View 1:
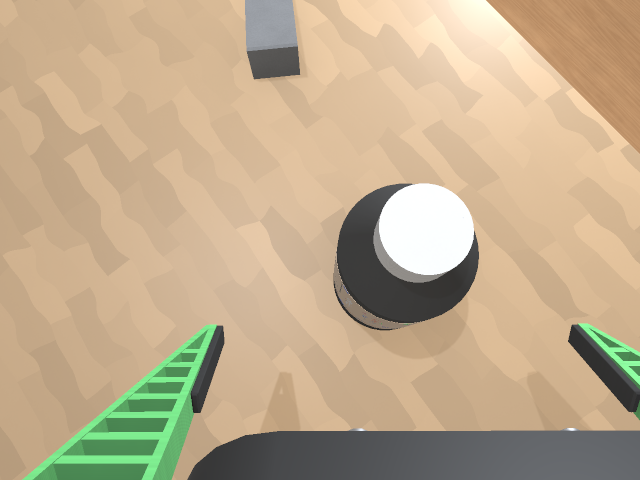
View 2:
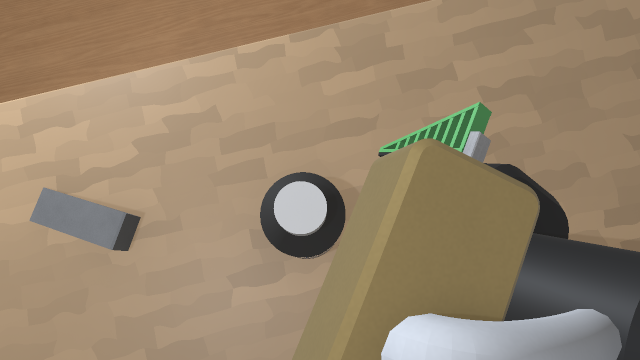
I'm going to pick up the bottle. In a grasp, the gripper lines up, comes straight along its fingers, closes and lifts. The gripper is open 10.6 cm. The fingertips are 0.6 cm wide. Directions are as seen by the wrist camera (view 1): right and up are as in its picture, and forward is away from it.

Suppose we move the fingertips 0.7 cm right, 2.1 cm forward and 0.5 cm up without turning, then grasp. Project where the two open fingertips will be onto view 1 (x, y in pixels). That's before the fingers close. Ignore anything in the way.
[256, 307] and [557, 307]

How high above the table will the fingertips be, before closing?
7.0 cm

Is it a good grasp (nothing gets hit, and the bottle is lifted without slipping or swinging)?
No
